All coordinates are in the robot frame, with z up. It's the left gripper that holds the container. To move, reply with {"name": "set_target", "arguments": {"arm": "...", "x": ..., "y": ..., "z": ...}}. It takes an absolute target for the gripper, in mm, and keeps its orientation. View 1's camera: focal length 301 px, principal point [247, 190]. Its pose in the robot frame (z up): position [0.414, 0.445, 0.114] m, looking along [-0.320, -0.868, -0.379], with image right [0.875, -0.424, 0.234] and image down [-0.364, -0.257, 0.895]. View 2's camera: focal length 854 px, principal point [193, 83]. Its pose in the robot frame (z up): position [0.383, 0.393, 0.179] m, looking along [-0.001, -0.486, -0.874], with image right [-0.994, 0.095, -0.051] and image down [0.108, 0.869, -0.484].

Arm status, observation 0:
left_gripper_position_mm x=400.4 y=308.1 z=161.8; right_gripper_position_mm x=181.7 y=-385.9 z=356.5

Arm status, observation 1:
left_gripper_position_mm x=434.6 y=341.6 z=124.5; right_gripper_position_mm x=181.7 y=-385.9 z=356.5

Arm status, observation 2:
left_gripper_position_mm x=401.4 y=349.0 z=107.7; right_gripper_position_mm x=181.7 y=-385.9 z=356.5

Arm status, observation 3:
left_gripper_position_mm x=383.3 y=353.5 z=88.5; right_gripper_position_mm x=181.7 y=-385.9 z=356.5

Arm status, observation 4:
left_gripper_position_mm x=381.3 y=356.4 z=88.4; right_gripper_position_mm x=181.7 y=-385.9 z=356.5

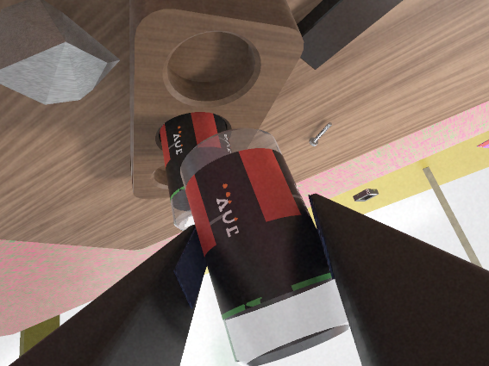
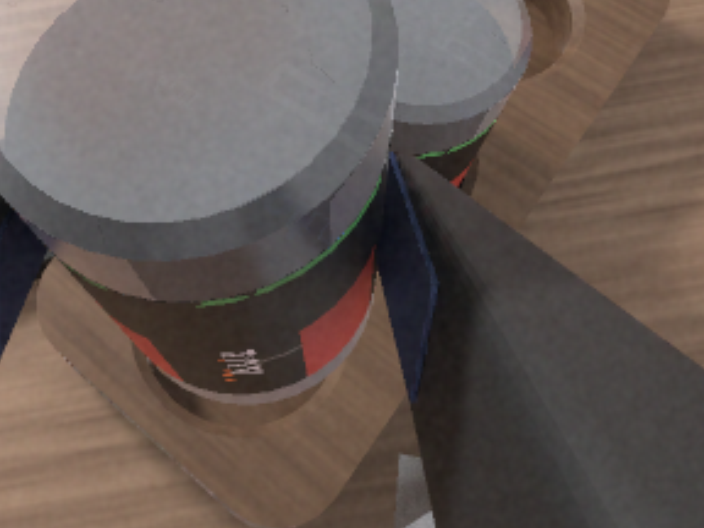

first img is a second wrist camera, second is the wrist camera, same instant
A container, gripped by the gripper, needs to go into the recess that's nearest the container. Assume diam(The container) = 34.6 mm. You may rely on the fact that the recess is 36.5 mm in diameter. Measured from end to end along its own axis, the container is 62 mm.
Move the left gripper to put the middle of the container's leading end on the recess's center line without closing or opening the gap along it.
{"name": "set_target", "arguments": {"arm": "left", "x": 382.0, "y": 352.4, "z": 88.4}}
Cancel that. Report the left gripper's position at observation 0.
x=400.4 y=308.1 z=161.8
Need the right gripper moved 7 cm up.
{"name": "set_target", "arguments": {"arm": "right", "x": 181.7, "y": -385.9, "z": 426.5}}
